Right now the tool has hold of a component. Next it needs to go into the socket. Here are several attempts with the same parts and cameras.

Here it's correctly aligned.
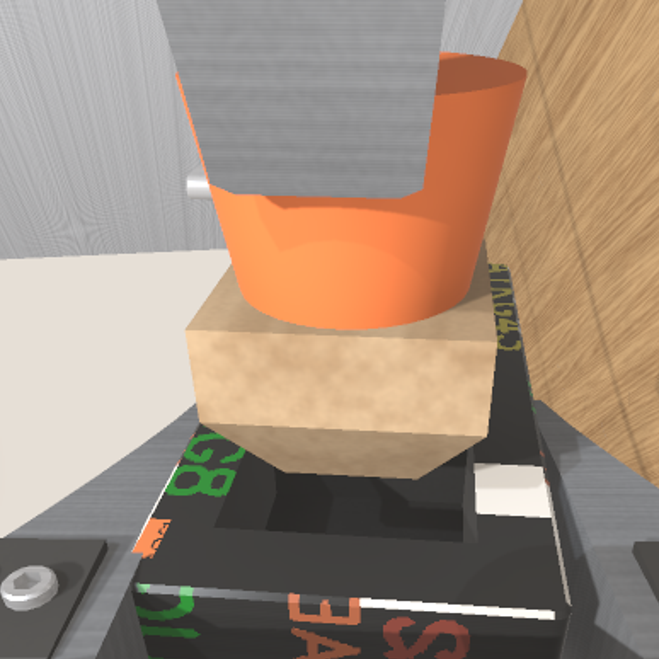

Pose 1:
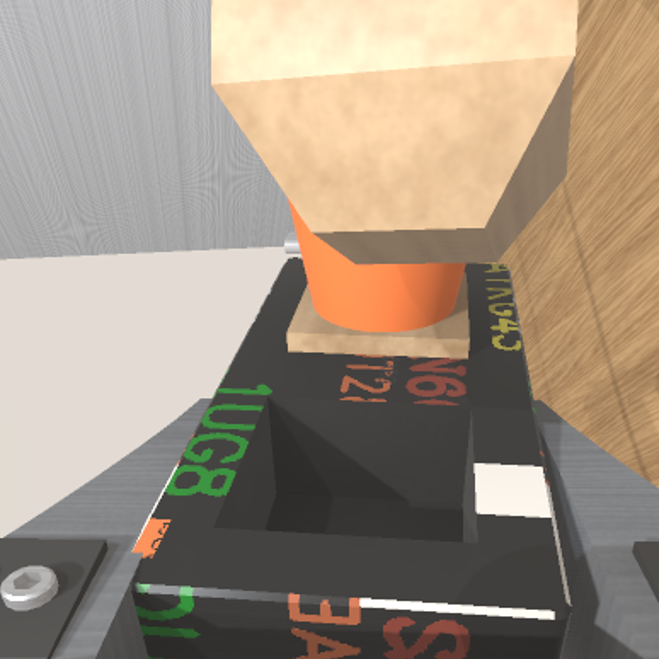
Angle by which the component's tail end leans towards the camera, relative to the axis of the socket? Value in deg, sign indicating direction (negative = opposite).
-30
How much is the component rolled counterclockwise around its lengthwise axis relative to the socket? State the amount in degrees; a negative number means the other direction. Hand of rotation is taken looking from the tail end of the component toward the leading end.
-9
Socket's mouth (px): [357, 459]
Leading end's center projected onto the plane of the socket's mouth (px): [403, 484]
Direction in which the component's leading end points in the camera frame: [-0.03, 1.00, 0.09]

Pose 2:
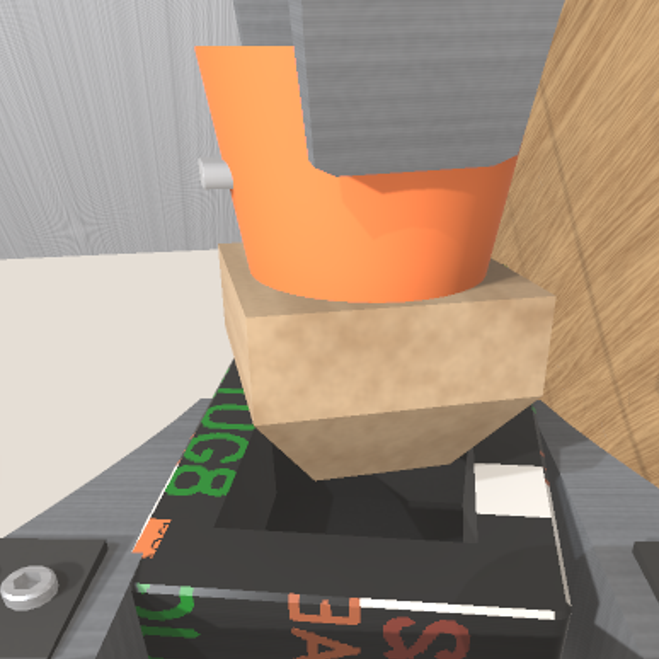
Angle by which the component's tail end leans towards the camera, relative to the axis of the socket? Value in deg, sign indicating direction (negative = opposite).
-6
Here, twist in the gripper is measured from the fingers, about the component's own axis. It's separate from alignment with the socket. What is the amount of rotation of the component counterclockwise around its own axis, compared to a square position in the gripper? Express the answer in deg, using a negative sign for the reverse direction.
0
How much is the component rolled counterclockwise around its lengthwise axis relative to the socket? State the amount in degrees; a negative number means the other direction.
+20
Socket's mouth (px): [357, 459]
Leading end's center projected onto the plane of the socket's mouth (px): [366, 473]
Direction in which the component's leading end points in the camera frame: [-0.01, 0.87, 0.49]

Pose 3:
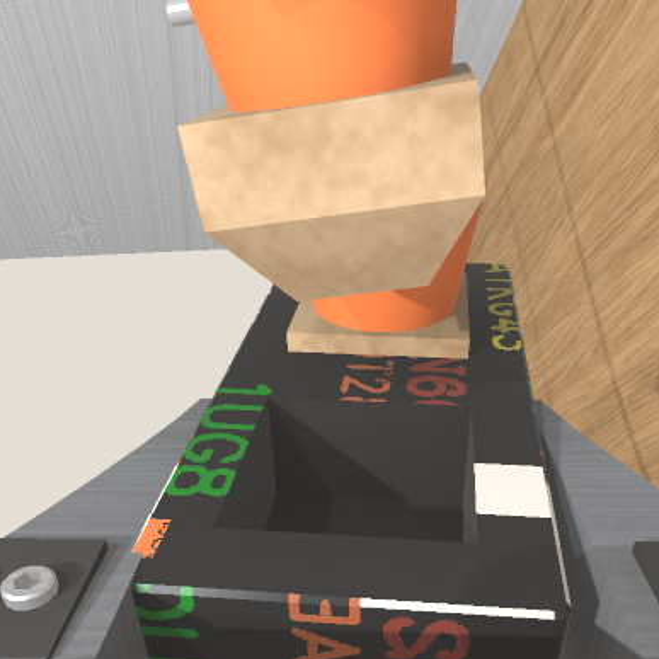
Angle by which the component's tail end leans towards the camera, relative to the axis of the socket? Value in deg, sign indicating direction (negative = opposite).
-4
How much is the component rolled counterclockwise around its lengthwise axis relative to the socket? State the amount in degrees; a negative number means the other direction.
+1
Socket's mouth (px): [357, 459]
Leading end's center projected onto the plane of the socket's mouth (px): [367, 408]
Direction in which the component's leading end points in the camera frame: [0.14, 0.85, 0.51]

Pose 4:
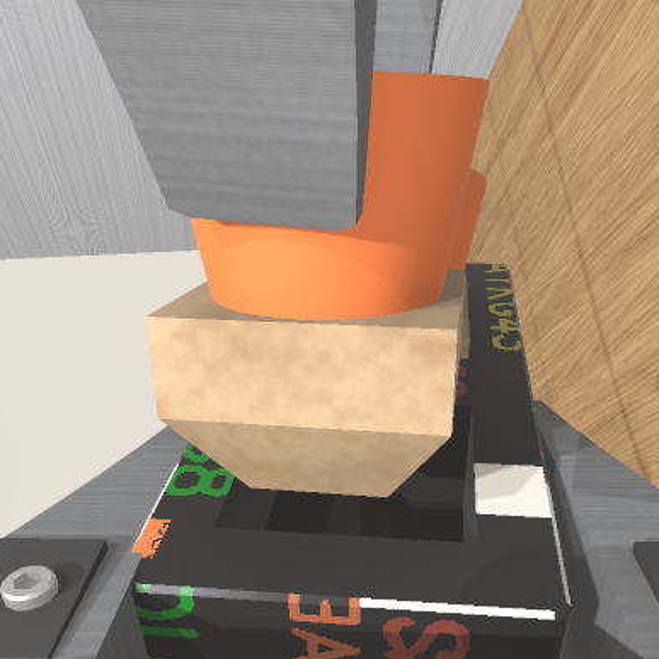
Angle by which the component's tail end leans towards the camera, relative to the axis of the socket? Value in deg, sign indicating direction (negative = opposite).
-10
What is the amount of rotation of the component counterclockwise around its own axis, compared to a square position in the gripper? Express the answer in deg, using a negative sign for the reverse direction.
+5
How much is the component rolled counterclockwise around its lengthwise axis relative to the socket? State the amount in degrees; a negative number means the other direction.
-3
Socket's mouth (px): [357, 459]
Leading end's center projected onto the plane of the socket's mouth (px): [331, 478]
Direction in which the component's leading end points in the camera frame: [-0.01, 0.90, 0.43]

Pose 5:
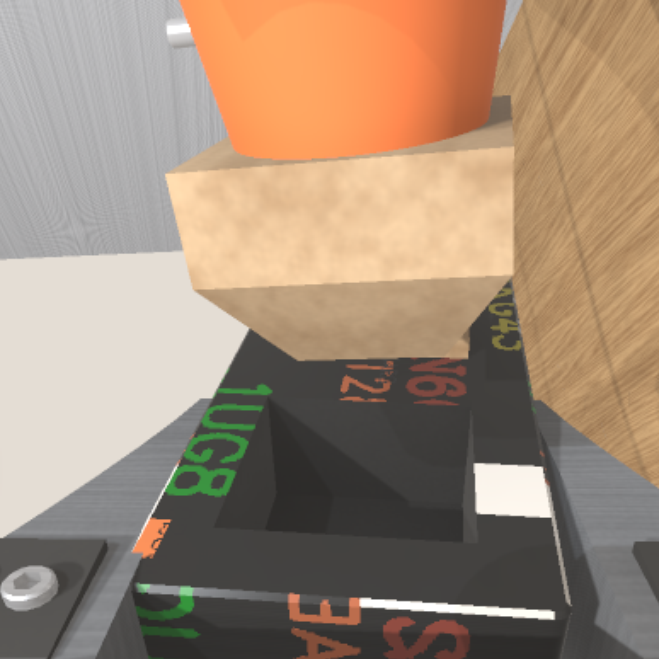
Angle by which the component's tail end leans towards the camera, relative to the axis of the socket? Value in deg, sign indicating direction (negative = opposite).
-2
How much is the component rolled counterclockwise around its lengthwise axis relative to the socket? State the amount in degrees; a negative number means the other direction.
-3
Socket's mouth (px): [357, 459]
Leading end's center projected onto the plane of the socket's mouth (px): [379, 459]
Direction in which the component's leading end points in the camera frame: [0.10, 0.83, 0.54]

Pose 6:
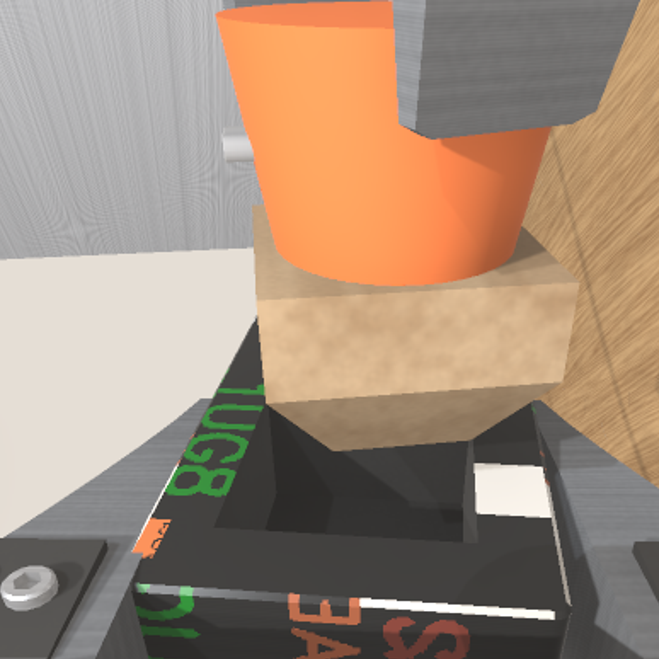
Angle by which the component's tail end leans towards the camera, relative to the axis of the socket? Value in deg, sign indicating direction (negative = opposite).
0
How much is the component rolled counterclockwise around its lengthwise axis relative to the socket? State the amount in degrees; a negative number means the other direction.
+13
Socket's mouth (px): [357, 459]
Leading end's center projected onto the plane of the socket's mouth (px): [390, 462]
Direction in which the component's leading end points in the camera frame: [0.00, 0.82, 0.58]

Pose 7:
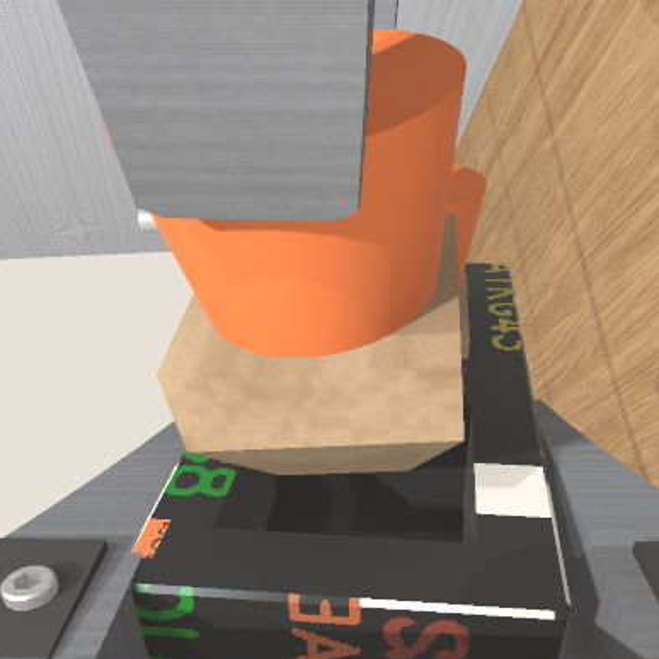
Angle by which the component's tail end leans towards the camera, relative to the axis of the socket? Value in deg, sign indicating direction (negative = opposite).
+9
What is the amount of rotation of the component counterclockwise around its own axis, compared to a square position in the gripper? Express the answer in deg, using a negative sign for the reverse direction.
0
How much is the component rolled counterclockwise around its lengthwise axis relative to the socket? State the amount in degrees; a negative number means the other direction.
+1
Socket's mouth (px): [357, 459]
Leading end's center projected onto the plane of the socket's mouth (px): [349, 450]
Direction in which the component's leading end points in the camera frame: [0.12, 0.72, 0.69]
